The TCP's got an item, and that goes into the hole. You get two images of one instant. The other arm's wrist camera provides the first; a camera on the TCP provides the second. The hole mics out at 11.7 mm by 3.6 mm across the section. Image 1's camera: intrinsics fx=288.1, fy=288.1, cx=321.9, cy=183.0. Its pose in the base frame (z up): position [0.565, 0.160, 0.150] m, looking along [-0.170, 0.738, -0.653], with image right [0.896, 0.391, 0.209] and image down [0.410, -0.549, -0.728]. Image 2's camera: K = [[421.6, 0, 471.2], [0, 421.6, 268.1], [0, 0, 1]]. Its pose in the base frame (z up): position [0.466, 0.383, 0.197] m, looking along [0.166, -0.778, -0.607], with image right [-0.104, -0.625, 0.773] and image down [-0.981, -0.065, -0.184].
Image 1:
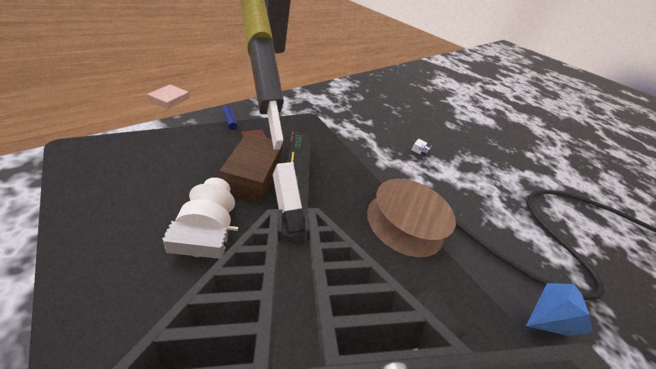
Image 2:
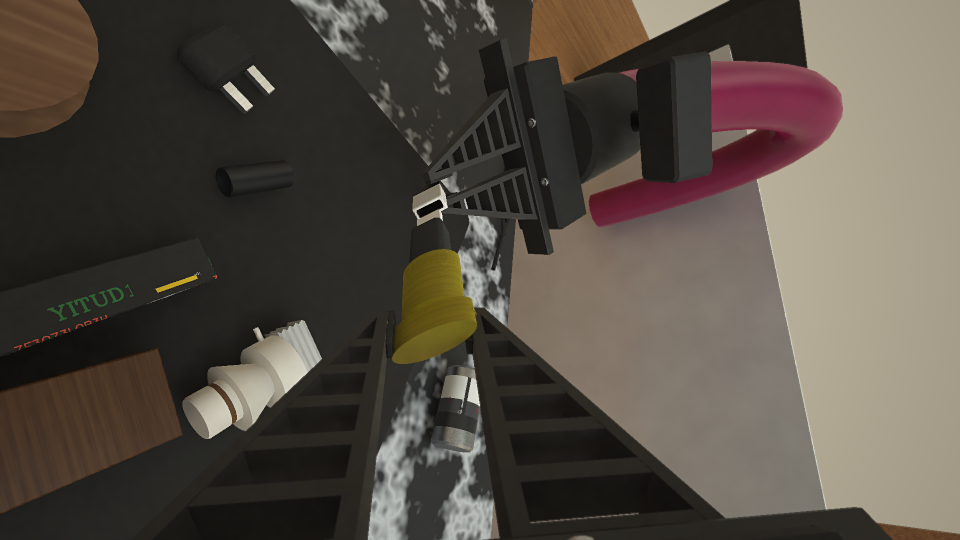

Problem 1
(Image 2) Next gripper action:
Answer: It's lined up and straight, so guide it straight in.

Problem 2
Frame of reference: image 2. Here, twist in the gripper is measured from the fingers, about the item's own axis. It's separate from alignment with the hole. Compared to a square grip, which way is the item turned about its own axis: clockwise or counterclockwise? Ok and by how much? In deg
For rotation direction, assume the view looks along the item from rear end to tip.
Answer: counterclockwise, 26.9 degrees
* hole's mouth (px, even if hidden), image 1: (282,168)
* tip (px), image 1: (278,145)
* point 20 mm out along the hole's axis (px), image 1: (274,124)
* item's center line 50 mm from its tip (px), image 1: (260,45)
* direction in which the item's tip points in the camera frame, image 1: [0.20, 0.96, -0.20]
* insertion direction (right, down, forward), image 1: [0.20, 0.96, -0.19]
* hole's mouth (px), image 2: (429,208)
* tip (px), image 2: (429,217)
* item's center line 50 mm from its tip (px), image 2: (431,270)
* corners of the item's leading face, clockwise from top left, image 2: (417,219), (438,209), (441,214), (420,224)
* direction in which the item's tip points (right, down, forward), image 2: [-0.10, -0.46, 0.88]
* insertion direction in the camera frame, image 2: [-0.10, -0.46, 0.88]
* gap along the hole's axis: 11 mm
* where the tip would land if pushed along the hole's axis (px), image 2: (429,208)
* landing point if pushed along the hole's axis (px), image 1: (282,168)
